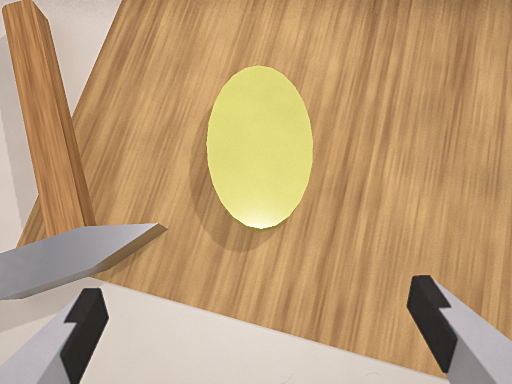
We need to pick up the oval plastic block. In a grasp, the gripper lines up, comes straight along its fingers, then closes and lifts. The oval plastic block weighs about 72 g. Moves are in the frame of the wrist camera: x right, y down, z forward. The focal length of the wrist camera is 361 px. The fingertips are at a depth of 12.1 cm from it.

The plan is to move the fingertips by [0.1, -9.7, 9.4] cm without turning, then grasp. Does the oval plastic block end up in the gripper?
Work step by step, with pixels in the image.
Open fingertips: [173, 90] and [343, 84]
Their height above the table: 3.4 cm
Way in: clear.
Between the pads: nothing. They close 2.2 cm short of it.
Answer: No

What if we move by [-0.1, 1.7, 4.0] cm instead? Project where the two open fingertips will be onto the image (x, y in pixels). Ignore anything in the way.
[141, 312] and [367, 303]

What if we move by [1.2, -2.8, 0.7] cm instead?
[148, 217] and [433, 207]

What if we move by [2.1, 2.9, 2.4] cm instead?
[183, 357] and [436, 346]
